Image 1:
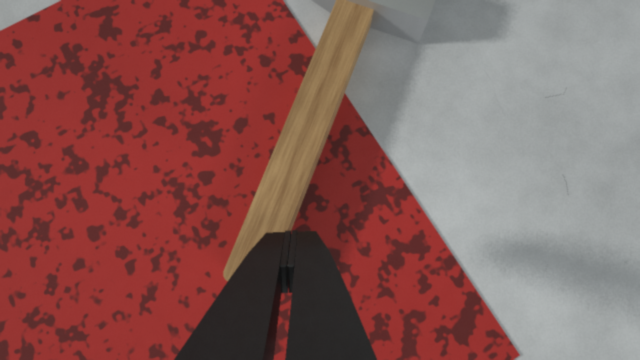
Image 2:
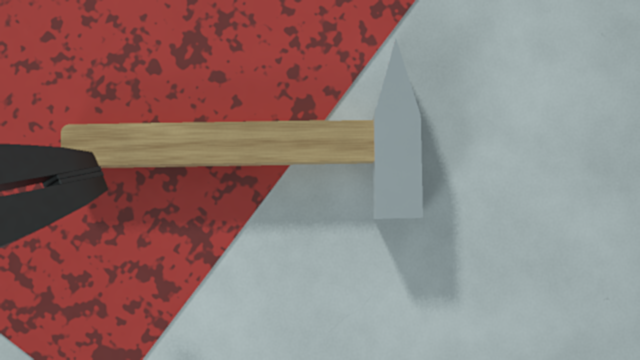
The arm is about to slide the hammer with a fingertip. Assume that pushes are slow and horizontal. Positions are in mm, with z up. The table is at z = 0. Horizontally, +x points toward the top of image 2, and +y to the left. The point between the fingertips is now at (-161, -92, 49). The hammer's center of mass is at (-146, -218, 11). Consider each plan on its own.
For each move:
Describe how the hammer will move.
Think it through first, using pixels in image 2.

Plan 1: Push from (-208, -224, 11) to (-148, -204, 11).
Center of mass: (377, 146)
Path: (391, 277) to (349, 152)
Looking along the push, its line passes 14 mm left of the center of mass.
Pushing on the left turns it clockwise.
Answer: It slides, and turns clockwise by about 30° (seen from above).

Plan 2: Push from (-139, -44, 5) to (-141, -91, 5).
Center of mass: (377, 146)
Path: (21, 133) to (117, 137)
The line of the push goes through the center of mass.
That leaves almost no lever to turn it.
Answer: It slides along with almost no turn.
